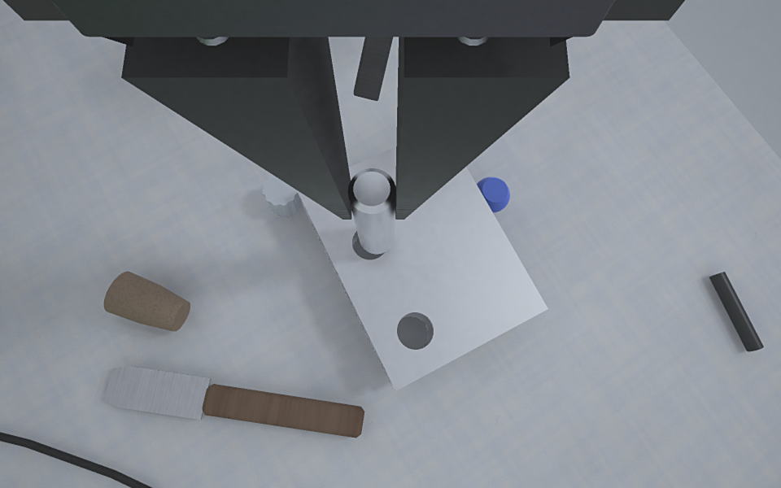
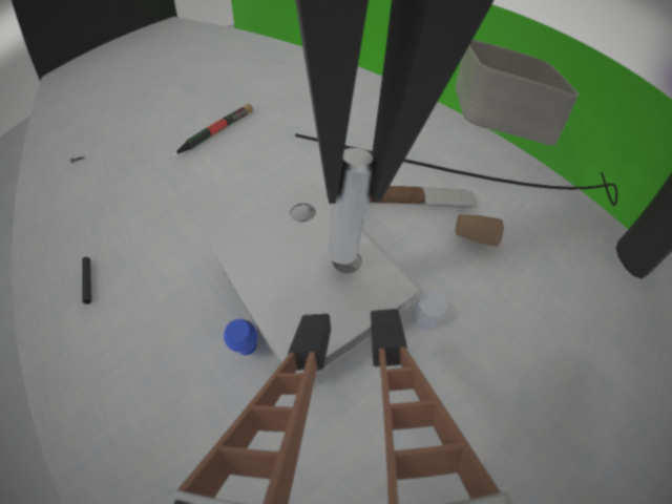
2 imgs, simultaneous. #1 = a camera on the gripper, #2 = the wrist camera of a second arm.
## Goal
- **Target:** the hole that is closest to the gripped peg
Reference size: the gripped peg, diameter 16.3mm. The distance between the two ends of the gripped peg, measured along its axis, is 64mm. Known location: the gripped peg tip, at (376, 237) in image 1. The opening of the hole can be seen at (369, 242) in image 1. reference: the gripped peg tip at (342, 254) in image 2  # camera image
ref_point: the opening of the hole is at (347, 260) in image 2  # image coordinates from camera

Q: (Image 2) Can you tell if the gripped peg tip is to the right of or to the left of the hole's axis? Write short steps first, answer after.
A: Lower end at (342, 254), hole at (347, 260)
Gap along the axis ≈ 7.5 mm
Pushed straight in, it lands at (341, 261)
Its miss has a component of 5.1 px left
Scale that way ≈ 1.78 px/mm
Offset = 5.1 / 1.78 = 2.9 mm
=> left

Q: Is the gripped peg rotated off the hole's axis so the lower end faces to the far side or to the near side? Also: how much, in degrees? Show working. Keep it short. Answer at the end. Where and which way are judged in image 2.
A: If it were straight, the gripped peg would be seen about 37° from end-on
It's seen about 38° from end-on
Its tail end leans 38 - 37 = 1° to the far side, so its lower end points to the near side
=> near side, 1 degree

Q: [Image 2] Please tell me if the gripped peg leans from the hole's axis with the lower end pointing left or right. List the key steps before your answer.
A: Lower end at (342, 254)
50 mm back along its center line: (353, 183)
If it were straight, that would be at (345, 183)
The difference has a component of 7.7 px right
At about 2.35 px/mm, that's 7.7 / 2.35 = 3.3 mm
Its tail end leans asin(3.3 / 50) = 4° that way, so its lower end points left
=> left
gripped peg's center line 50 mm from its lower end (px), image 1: (373, 202)
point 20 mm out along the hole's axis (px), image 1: (371, 231)
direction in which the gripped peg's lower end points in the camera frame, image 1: [0.00, 0.24, 0.97]
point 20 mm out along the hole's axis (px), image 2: (348, 238)
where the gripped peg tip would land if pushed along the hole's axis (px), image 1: (376, 241)

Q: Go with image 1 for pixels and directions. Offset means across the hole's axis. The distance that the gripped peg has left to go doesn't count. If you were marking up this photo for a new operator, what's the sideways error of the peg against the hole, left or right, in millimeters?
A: Right, 3.0 mm

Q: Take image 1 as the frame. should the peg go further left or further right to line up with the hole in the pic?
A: further left
